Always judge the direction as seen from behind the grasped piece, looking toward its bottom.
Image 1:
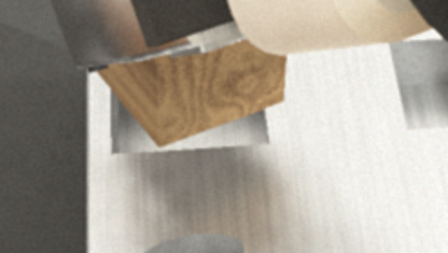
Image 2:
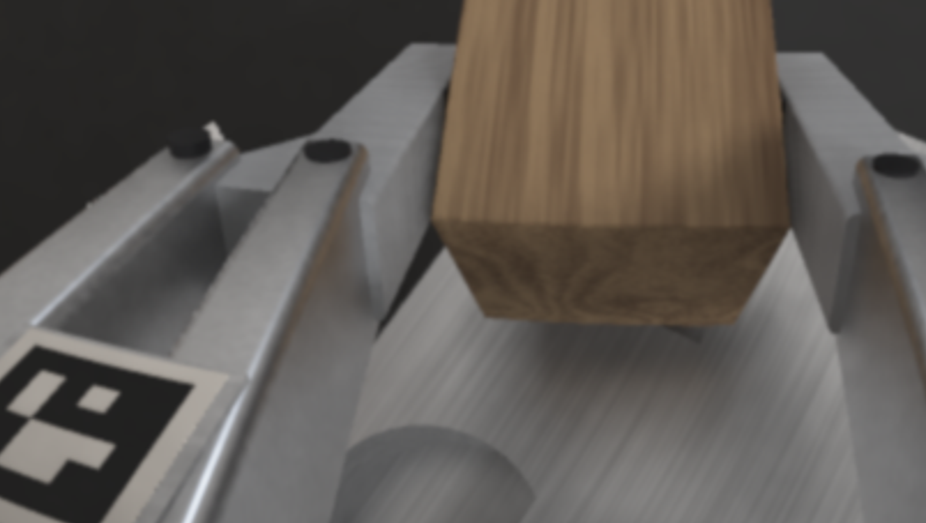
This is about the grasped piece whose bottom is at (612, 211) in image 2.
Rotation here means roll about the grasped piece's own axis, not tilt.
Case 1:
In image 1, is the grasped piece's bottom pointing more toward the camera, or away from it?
Away
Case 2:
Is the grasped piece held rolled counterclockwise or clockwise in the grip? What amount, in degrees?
0°
